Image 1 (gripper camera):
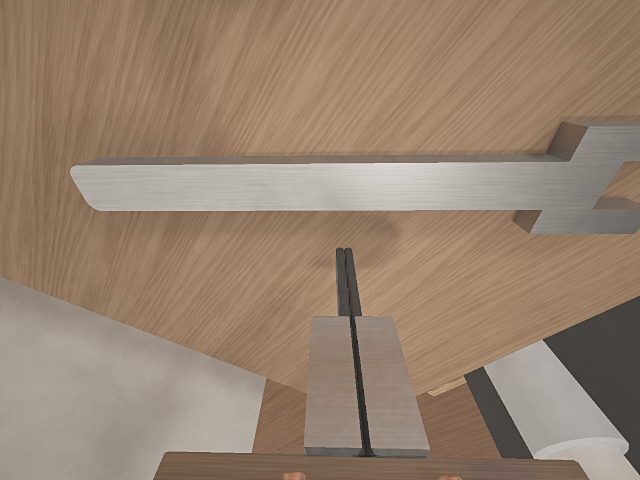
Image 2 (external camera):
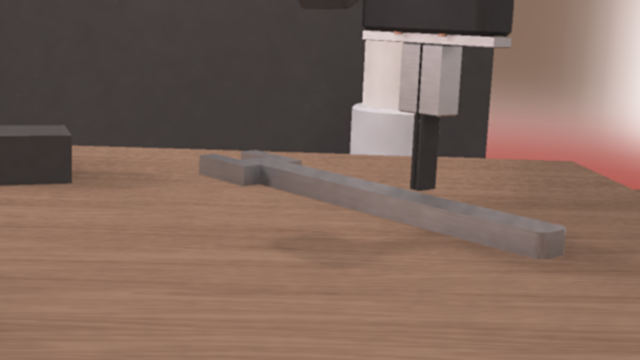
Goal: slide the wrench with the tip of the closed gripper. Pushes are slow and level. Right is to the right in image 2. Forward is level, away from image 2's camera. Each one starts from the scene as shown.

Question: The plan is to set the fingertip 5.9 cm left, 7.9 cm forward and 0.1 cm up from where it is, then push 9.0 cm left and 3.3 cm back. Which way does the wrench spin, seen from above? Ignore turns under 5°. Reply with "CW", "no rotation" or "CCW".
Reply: CCW

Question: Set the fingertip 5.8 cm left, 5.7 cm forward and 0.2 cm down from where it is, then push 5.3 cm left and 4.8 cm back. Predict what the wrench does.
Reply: It slides, and turns counterclockwise by about 20° (seen from above).

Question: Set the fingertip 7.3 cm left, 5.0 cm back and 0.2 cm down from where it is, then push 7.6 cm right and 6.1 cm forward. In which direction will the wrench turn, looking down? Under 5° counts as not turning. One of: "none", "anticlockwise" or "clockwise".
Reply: anticlockwise
